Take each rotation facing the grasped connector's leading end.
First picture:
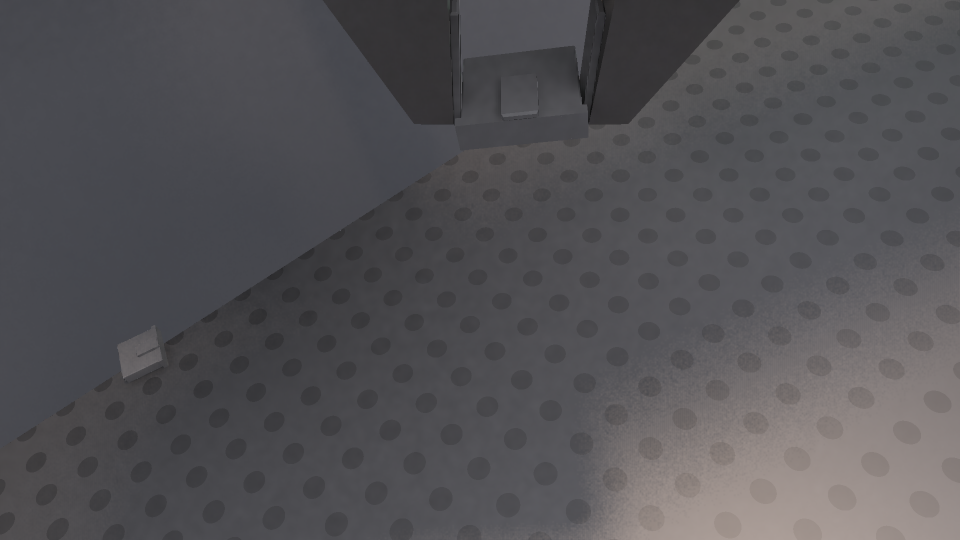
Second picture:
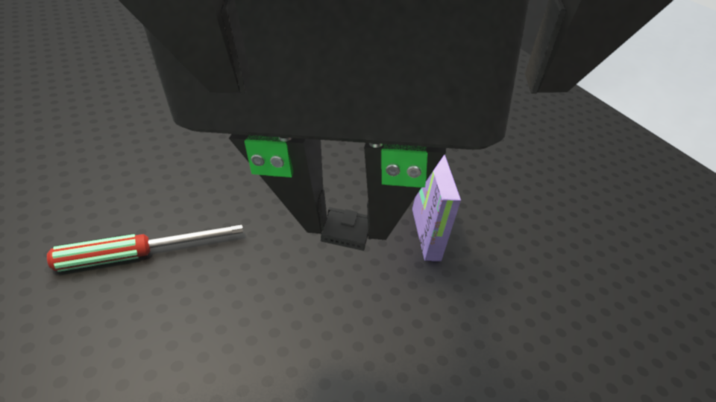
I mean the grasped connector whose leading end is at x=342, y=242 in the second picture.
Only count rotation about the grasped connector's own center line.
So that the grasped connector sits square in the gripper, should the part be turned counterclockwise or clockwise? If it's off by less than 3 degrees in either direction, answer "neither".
counterclockwise

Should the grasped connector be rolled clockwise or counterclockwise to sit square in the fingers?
counterclockwise
